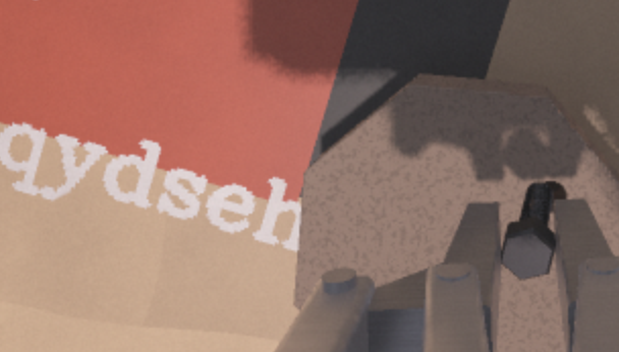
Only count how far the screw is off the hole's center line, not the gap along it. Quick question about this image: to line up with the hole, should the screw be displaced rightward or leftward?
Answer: It should be displaced rightward.
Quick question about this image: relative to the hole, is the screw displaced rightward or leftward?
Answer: It's displaced leftward.
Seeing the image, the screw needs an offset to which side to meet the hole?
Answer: The right
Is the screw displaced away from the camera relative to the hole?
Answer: No
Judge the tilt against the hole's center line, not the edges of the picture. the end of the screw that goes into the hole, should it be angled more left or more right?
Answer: left
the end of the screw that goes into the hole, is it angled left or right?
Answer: right
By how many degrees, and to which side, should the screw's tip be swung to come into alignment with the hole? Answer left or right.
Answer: 8 degrees, left
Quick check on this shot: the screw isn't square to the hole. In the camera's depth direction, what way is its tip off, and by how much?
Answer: Toward the camera, 8°
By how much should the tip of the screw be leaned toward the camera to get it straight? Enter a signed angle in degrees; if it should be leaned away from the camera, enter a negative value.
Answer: -8°
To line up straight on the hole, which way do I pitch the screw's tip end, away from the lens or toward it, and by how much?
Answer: Away from the lens, 8°
